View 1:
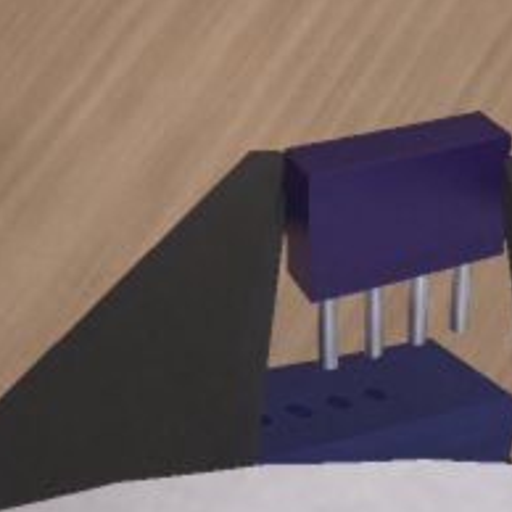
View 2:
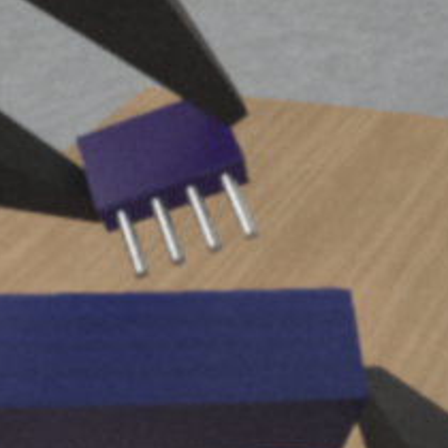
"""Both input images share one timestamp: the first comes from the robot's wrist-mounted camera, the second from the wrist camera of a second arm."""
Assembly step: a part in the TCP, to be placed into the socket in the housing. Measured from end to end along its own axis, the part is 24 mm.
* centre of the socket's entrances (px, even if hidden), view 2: (151, 317)
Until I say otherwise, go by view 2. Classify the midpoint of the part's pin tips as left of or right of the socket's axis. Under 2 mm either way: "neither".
right
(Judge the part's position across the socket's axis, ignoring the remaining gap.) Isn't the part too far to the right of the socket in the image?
Yes
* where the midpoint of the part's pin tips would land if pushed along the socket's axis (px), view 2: (200, 306)
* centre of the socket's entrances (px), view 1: (319, 404)
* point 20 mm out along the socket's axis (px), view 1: (357, 237)
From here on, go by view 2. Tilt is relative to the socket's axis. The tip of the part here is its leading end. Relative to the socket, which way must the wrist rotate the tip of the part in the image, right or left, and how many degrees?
Left, 14 degrees
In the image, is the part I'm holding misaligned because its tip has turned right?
Yes
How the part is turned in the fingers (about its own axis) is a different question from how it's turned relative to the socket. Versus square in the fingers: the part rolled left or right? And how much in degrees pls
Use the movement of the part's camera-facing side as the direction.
right, 27°
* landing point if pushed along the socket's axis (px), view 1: (379, 407)
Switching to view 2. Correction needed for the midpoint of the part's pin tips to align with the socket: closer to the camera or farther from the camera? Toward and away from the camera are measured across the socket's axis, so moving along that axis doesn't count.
farther
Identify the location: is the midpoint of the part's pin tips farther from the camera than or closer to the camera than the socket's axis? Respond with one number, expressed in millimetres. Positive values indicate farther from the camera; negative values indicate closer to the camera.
-2.4
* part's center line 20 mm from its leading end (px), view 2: (156, 145)
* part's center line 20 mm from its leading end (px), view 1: (399, 180)
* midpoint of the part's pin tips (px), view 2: (197, 255)
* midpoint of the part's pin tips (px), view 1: (395, 345)
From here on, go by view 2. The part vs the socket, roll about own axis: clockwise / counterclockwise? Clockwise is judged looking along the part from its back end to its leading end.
clockwise
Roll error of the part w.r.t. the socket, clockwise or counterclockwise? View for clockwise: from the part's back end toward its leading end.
clockwise
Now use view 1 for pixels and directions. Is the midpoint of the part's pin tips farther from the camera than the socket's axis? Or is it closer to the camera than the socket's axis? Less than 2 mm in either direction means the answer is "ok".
farther
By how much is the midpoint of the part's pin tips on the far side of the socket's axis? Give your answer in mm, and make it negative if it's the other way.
2.4
